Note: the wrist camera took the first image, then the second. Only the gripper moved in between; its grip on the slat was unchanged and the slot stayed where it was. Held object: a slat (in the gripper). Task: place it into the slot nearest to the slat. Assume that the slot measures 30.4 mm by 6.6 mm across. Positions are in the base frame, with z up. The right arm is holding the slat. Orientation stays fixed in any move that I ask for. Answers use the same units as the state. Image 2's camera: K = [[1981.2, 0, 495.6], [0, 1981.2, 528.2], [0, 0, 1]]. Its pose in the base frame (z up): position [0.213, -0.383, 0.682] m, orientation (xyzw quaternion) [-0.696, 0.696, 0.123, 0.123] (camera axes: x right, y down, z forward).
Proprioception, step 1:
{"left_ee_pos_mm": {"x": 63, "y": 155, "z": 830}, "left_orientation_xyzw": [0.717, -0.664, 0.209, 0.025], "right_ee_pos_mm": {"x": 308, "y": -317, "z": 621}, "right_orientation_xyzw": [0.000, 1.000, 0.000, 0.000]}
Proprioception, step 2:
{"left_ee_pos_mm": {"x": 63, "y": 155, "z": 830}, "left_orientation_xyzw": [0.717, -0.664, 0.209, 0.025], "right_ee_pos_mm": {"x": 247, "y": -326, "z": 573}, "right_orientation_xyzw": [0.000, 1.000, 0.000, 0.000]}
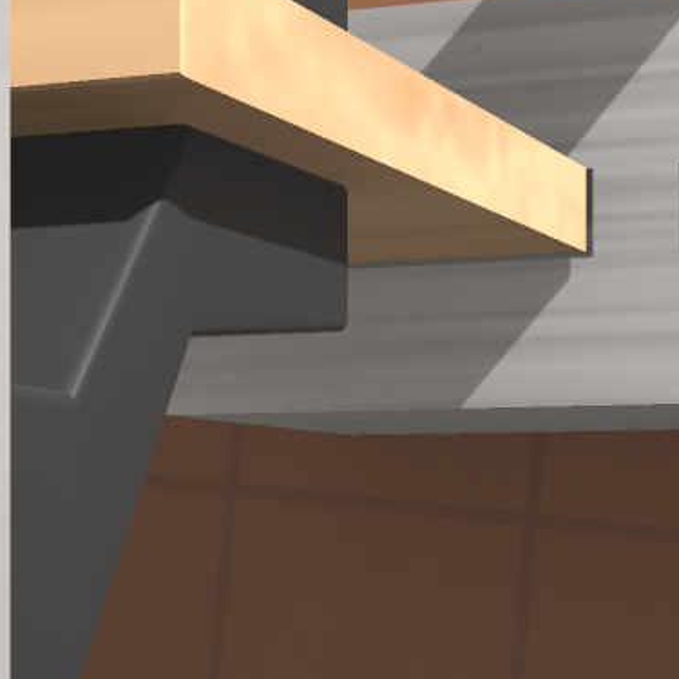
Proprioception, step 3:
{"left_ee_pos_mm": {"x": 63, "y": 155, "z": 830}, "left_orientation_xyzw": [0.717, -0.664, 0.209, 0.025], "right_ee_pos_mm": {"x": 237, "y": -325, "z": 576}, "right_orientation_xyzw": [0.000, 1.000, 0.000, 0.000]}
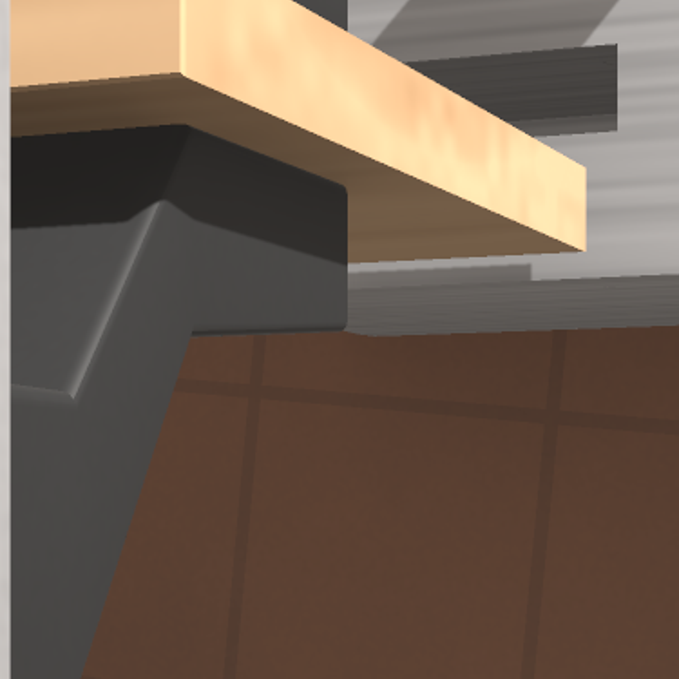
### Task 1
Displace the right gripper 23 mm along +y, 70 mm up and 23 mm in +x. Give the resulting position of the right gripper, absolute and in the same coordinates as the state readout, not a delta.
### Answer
{"x": 260, "y": -302, "z": 646}
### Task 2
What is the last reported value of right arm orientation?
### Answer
[0.000, 1.000, 0.000, 0.000]
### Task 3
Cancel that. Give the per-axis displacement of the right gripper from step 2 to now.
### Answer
{"x": -10, "y": 1, "z": 3}
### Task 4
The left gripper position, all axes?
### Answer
{"x": 63, "y": 155, "z": 830}
